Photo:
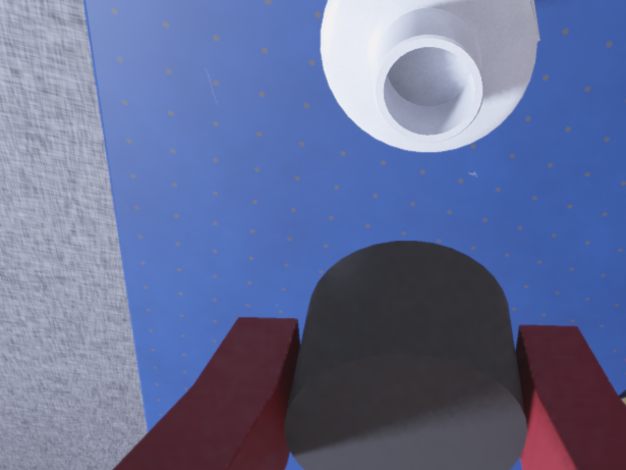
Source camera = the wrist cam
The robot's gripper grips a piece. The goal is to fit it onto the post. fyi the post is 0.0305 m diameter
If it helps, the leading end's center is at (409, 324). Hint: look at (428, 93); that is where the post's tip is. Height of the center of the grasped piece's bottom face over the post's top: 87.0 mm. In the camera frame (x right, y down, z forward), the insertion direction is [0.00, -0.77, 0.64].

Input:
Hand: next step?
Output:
Swing the piece's rear end 5.8° farther from the camera, pivoting on its leading end. Shift the piece 3.9 mm right and 1.5 mm farther from the camera. Then slide it straight on.
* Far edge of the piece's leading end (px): (409, 391)
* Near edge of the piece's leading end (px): (408, 239)
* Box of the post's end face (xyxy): [375, 38, 482, 141]
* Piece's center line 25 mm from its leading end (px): (406, 433)
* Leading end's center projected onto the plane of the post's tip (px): (414, 88)
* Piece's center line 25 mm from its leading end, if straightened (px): (406, 442)
